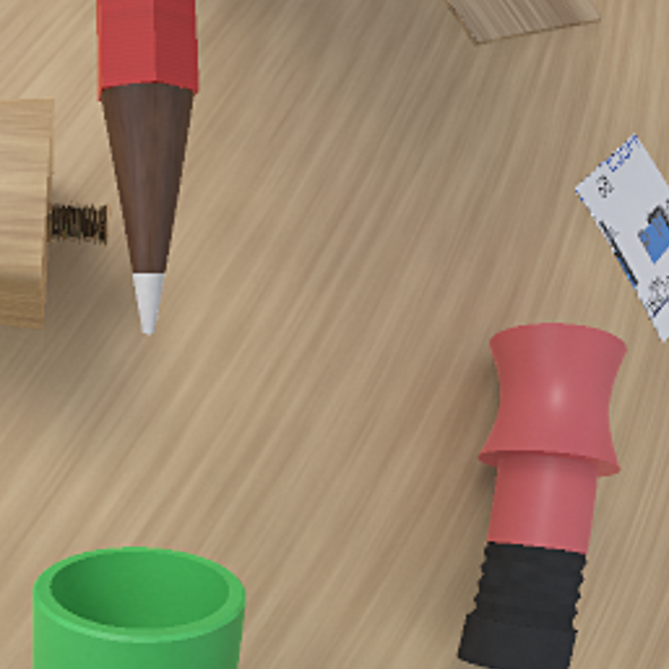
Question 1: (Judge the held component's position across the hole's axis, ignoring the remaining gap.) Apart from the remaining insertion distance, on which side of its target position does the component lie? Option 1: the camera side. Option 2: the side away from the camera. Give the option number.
2
